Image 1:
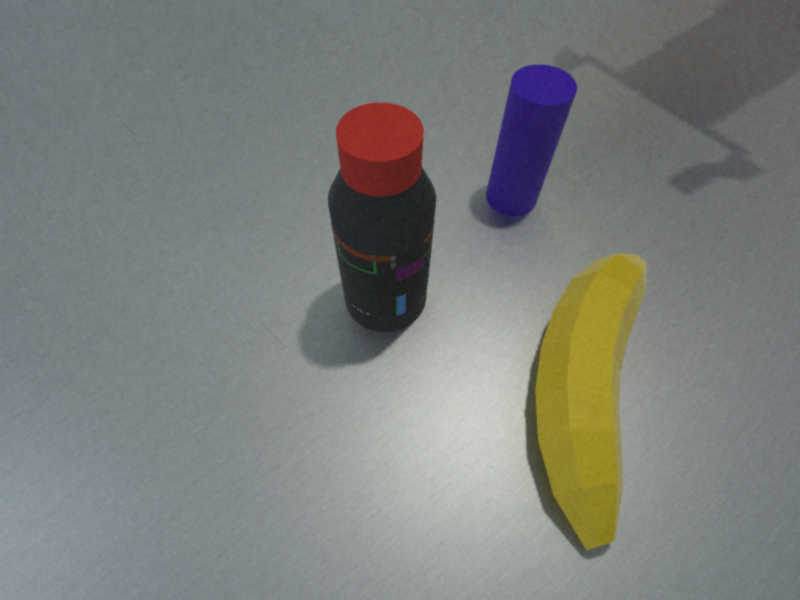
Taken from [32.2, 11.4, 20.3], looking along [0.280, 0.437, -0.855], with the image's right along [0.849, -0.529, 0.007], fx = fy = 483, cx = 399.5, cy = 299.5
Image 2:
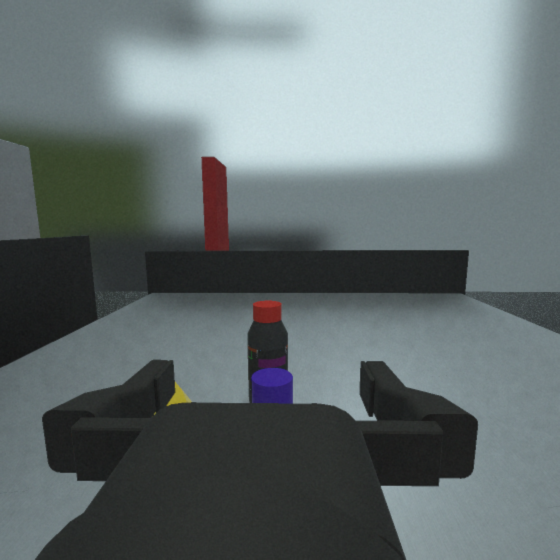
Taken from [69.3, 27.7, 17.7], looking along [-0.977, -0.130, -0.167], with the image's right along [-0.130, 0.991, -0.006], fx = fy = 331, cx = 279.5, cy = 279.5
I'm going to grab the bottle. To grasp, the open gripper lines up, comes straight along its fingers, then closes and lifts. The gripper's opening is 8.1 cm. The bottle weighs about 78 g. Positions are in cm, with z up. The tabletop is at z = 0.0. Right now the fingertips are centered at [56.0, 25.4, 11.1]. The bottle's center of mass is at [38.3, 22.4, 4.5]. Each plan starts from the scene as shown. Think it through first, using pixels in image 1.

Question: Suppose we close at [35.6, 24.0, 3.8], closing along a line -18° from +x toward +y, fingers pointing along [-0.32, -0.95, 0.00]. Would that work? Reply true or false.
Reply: Open fingertips: [212, 268] and [402, 233]
Their height above the table: 3.8 cm
Way in: a finger hits the bottle at [397, 226].
Answer: false

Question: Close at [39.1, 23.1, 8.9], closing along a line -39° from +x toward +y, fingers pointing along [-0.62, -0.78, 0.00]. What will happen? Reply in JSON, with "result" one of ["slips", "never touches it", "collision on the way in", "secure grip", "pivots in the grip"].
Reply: Open fingertips: [274, 125] and [506, 145]
Their height above the table: 8.9 cm
Way in: clear.
The fingers overlap it by 0.4 cm from their tips.
They meet a corner or a slope.
That's too steep for friction to hold.
Answer: {"result": "slips"}
